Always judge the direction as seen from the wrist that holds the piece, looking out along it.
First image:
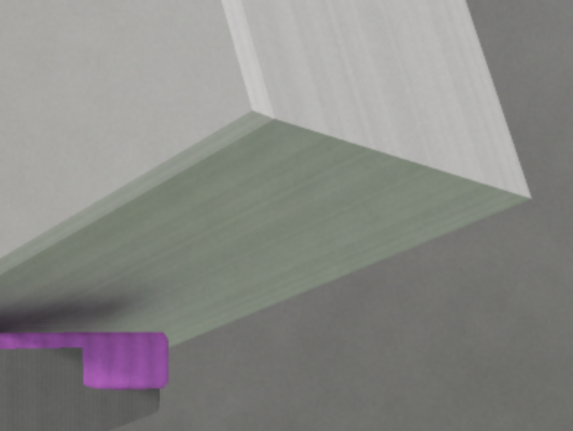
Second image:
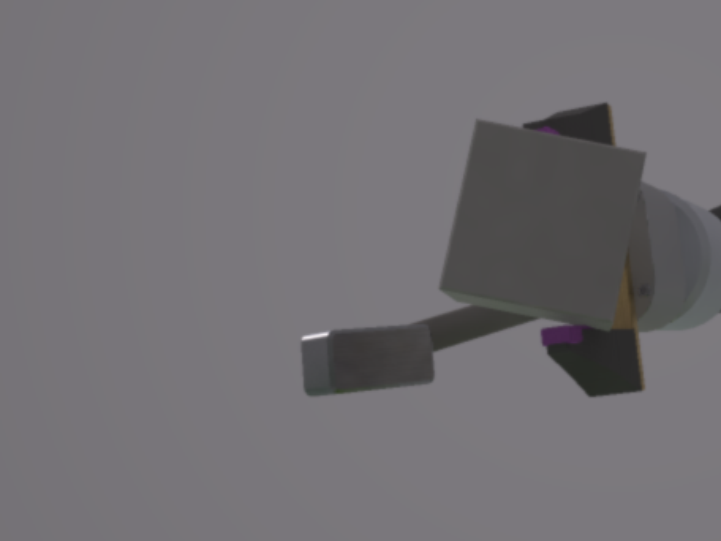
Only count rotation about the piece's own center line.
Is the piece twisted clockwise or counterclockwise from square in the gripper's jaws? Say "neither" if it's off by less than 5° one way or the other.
Counterclockwise
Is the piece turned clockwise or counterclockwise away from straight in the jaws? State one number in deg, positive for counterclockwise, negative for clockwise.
18
